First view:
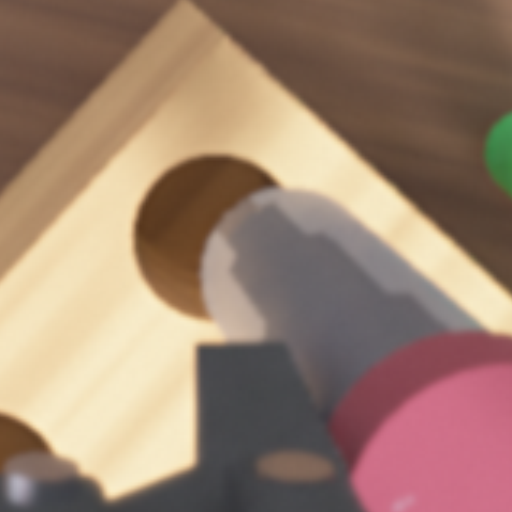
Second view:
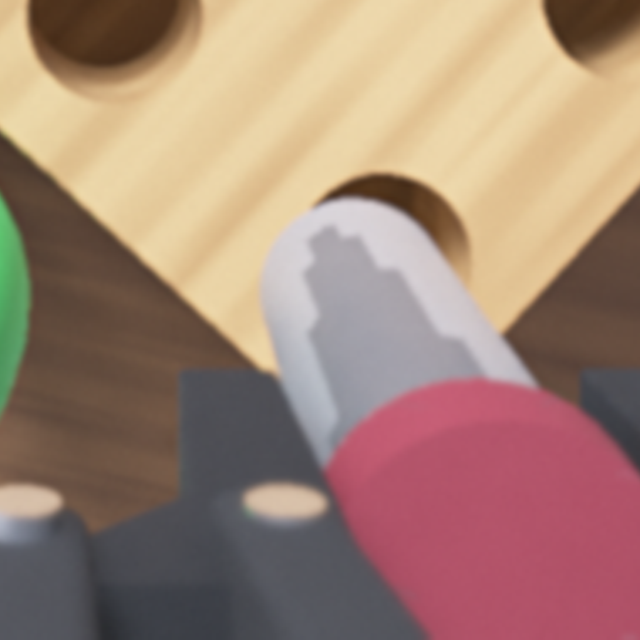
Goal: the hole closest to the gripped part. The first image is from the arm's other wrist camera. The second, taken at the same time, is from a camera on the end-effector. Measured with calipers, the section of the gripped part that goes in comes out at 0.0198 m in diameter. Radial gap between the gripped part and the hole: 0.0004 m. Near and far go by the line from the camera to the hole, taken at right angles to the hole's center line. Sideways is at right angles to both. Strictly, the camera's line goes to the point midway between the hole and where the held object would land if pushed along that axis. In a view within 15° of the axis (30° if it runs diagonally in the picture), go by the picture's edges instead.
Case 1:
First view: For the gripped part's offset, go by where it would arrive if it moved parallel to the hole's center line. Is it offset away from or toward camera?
Away
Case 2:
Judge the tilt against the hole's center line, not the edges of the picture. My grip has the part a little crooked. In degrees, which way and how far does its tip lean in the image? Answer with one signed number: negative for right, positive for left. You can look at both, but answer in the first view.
3°
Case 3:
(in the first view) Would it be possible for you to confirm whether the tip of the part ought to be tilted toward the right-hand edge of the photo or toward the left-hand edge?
It ought to be tilted toward the right-hand edge.
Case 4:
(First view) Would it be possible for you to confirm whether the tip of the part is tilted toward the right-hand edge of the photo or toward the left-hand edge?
It is tilted toward the left-hand edge.
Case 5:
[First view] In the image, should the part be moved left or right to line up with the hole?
Left
